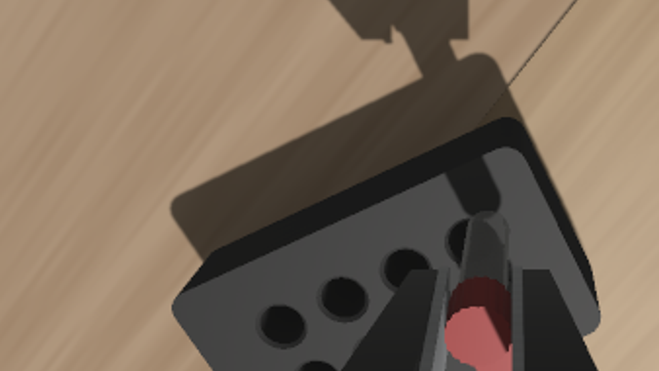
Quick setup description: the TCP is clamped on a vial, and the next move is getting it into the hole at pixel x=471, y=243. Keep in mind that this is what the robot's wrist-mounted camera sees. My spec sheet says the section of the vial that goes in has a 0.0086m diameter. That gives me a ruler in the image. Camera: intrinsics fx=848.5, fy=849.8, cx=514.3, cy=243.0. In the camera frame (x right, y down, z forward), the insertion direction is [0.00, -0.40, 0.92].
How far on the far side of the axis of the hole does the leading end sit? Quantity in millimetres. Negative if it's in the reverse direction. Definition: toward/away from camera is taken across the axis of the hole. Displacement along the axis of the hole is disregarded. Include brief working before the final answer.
Leading end at (488, 228), hole at (471, 243)
Gap along the axis ≈ 5.9 mm
Pushed straight in, it lands at (489, 217)
Its miss has a component of 26.9 px closer to the camera
Scale that way ≈ 4.4 px/mm
Offset = 26.9 / 4.4 = 6.1 mm
Answer: -6.1

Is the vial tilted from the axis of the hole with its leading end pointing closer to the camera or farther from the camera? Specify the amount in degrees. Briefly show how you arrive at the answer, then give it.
Leading end at (488, 228)
30 mm back along its center line: (481, 295)
If it were straight, that would be at (483, 296)
The difference has a component of 0.6 px closer to the camera
At about 5.26 px/mm, that's 0.6 / 5.26 = 0.1 mm
Its back end leans asin(0.1 / 30) = 0° that way
Answer: 0 degrees

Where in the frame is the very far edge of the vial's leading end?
(486, 245)

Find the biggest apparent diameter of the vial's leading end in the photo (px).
38

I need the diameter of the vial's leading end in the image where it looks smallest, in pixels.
35

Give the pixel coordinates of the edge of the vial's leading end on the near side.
(490, 210)

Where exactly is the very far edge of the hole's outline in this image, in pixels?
(469, 263)

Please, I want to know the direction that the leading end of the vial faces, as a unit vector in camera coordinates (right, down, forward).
[0.01, -0.40, 0.92]

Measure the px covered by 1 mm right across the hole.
4.7
